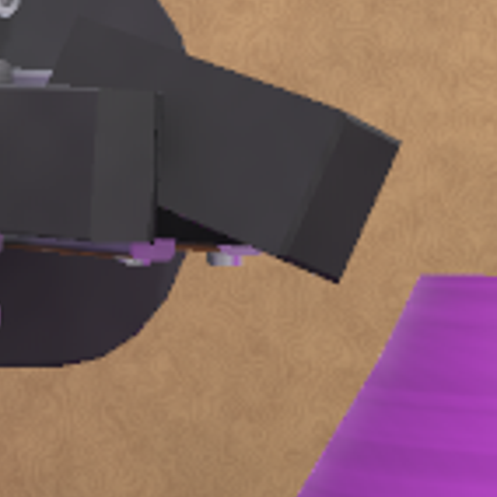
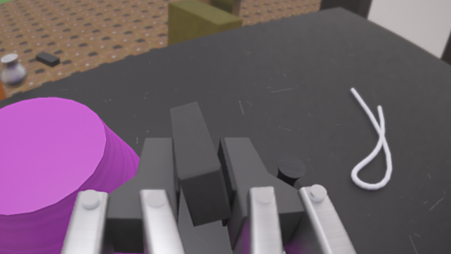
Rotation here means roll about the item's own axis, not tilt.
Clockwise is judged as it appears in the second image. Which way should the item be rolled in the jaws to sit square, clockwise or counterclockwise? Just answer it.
clockwise
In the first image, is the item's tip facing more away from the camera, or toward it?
toward
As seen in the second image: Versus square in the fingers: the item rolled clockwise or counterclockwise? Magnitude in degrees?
17 deg counterclockwise
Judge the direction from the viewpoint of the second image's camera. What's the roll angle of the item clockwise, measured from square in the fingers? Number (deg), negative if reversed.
-17
